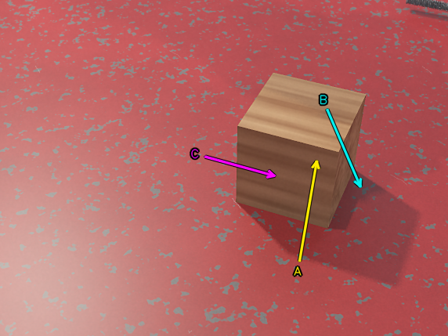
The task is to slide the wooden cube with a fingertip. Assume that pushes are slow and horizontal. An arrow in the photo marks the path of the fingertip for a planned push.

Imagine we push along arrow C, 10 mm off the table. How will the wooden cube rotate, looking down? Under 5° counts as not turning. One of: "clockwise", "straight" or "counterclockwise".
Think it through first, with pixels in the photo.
The push goes from (205, 156) to (274, 175).
In the photo, it goes mostly right.
The center of mass is at (299, 149). Projected to the push's height, it's at (298, 168).
The push's line passes below the center of mass.
Pushing right, below the center of mass, turns it counterclockwise.
Answer: counterclockwise
